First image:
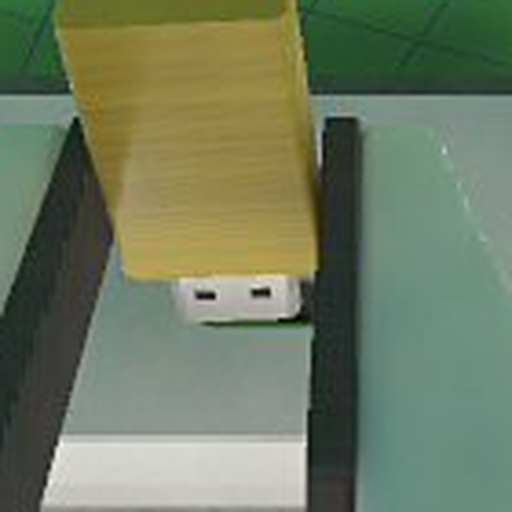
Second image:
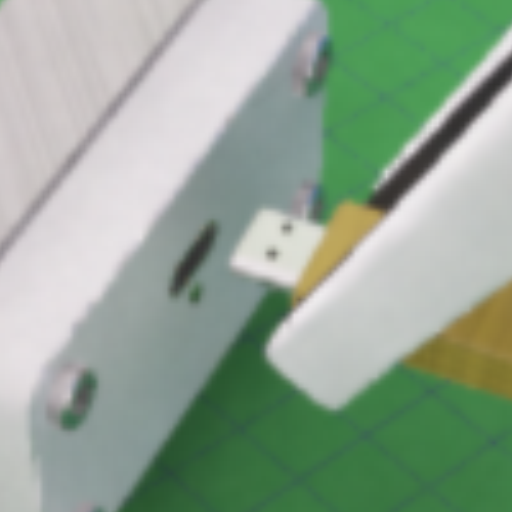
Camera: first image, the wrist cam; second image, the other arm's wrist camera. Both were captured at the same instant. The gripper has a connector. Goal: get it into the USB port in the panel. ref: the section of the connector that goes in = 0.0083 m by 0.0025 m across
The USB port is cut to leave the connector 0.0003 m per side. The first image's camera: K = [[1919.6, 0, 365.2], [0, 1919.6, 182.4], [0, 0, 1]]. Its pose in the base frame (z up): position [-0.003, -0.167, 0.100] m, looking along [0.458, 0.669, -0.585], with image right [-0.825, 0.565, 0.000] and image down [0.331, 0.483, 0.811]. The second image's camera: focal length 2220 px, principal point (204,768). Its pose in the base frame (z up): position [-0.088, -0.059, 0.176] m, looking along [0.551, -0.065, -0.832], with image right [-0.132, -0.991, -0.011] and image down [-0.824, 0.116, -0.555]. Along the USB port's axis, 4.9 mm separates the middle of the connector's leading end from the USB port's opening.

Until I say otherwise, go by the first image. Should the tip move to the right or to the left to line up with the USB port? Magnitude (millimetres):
1.5 mm right
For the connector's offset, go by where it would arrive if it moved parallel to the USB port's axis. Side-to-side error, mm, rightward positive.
-1.5 mm
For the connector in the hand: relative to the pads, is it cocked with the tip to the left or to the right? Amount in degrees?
4° right
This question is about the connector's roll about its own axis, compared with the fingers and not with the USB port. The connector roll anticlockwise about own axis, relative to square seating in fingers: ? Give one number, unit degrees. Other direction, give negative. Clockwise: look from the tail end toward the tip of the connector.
0
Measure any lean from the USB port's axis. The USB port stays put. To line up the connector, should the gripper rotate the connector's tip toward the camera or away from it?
Rotate the tip 3° away from the camera.
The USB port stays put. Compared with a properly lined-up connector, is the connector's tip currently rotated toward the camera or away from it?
The tip is rotated 3° toward the camera.
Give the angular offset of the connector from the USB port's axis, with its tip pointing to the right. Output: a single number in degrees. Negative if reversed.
+4
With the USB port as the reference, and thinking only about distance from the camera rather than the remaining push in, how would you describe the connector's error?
Closer to the camera than the target
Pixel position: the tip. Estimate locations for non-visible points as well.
(239,307)
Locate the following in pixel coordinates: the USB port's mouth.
(261,303)
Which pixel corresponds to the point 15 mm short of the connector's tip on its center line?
(209,166)
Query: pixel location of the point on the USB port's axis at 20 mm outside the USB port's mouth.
(247,129)
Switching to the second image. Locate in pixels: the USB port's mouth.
(193,258)
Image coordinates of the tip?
(245,240)
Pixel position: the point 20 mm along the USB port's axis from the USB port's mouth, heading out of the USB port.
(387,326)
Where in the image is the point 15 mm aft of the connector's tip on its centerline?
(397,289)
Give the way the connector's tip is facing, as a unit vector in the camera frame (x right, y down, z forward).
[-0.92, -0.34, 0.18]
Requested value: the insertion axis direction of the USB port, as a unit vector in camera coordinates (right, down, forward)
[-0.89, -0.37, 0.26]
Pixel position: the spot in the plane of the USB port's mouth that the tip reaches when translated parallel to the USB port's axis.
(198,224)
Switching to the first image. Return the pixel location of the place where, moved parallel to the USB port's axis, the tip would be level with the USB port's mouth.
(243,345)
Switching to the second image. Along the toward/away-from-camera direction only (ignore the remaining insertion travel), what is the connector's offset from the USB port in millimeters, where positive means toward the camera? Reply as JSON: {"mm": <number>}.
{"mm": 1.7}
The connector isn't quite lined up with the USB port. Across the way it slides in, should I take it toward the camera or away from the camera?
away
